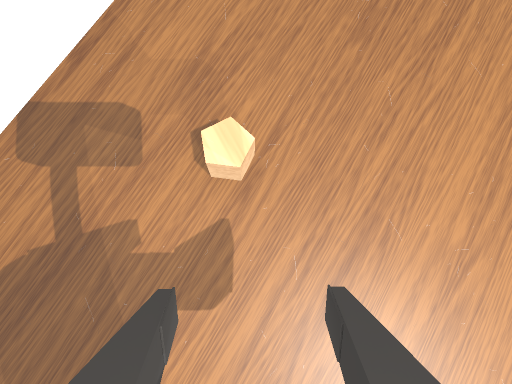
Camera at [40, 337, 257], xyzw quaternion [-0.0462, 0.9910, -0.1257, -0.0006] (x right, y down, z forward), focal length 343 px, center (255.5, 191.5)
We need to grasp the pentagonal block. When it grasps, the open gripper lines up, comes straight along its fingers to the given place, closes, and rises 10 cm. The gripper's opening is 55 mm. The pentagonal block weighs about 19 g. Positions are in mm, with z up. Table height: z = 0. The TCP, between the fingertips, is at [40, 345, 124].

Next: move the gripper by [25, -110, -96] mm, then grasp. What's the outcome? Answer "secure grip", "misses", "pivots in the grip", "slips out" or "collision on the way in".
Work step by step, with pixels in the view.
Open fingertips: [193, 131] and [269, 130]
Their height above the table: 28 mm
Way in: clear.
The fingers overlap it by 12 mm from their tips.
Width at the pads: 37 mm
Once gripped, the pads press on it head-on.
Weight: about 19 g
Center of mass: [228, 151]
The pads can hold that.
Answer: secure grip

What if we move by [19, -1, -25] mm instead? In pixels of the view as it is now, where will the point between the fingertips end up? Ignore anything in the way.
[209, 293]

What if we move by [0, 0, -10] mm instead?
[251, 301]
